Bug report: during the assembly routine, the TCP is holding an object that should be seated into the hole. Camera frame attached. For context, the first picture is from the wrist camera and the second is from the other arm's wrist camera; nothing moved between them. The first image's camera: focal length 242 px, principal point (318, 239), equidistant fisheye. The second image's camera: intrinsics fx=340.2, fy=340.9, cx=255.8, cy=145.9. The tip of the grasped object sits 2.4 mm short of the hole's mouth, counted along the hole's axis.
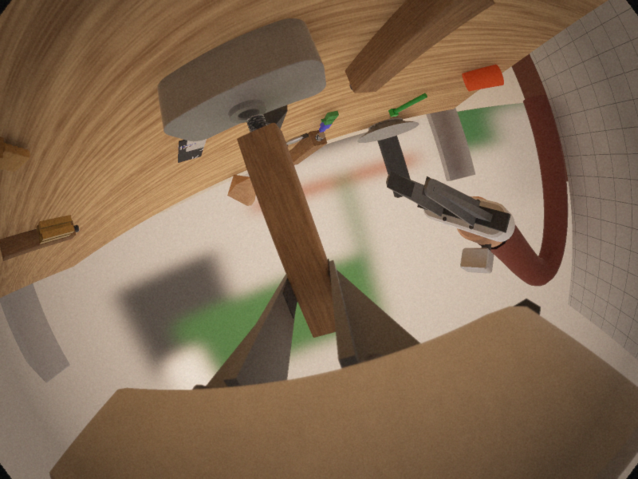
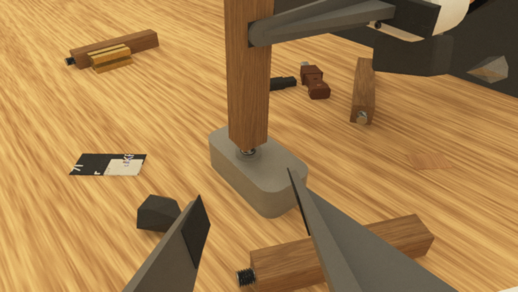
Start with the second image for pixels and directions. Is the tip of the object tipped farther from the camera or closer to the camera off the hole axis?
Farther

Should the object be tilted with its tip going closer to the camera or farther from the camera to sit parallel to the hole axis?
Closer

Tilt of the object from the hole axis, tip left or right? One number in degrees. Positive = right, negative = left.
-1

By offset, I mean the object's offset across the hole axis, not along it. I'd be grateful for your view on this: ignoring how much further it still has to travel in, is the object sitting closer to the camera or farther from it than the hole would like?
closer
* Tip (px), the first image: (254, 118)
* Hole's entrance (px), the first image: (248, 114)
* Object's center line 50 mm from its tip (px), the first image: (285, 206)
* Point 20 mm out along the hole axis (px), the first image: (258, 148)
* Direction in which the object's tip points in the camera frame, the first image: [-0.33, -0.93, -0.16]
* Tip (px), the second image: (247, 150)
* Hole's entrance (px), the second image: (248, 149)
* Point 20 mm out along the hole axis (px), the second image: (248, 127)
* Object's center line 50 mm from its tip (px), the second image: (248, 90)
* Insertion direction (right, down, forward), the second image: [0.00, 0.78, 0.63]
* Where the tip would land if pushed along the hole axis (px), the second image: (247, 152)
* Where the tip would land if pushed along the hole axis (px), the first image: (253, 114)
